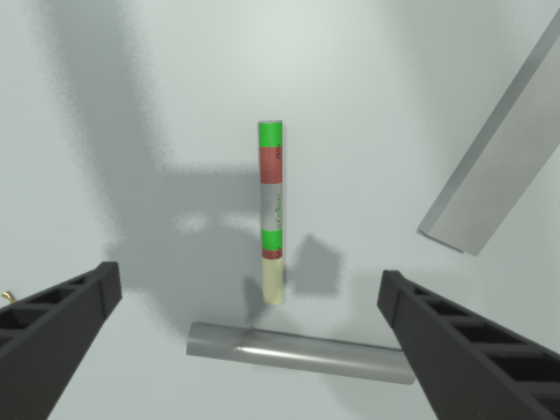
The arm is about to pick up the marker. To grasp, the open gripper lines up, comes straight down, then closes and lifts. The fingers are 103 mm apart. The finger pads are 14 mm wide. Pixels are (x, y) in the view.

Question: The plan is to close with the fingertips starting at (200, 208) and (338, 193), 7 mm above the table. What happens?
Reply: It's held firmly, and lifts cleanly.
